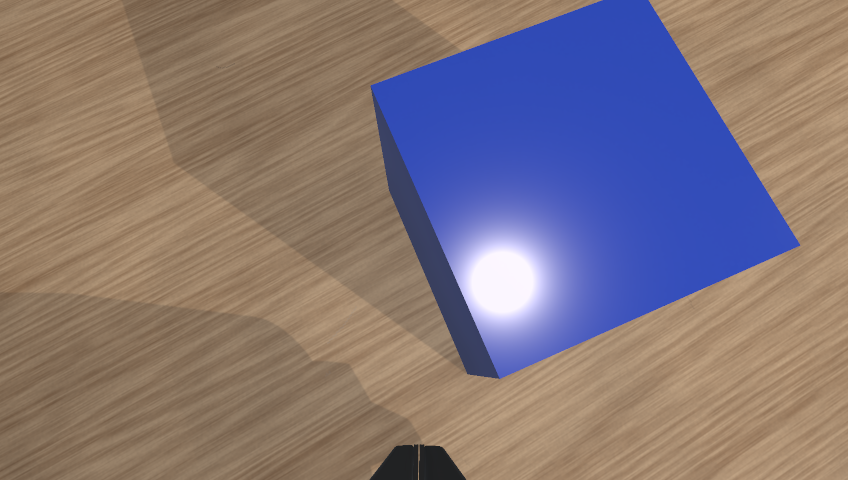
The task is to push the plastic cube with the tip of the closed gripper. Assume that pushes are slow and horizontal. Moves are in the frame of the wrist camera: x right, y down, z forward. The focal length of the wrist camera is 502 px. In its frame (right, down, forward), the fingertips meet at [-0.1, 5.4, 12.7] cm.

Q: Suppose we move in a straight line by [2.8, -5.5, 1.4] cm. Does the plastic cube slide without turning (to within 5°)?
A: No

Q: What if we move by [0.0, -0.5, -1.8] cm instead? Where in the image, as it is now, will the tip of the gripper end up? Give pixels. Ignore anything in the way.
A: [418, 460]
